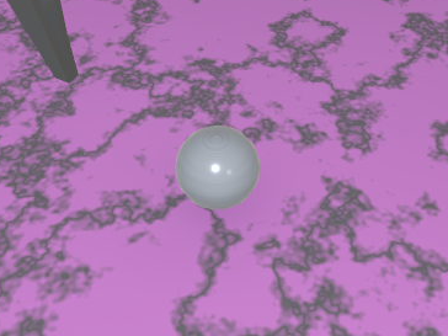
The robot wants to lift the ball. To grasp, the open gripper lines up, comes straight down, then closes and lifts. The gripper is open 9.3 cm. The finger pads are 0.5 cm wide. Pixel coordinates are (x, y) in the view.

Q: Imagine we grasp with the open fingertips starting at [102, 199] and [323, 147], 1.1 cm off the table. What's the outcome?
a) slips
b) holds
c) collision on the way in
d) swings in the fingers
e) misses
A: b
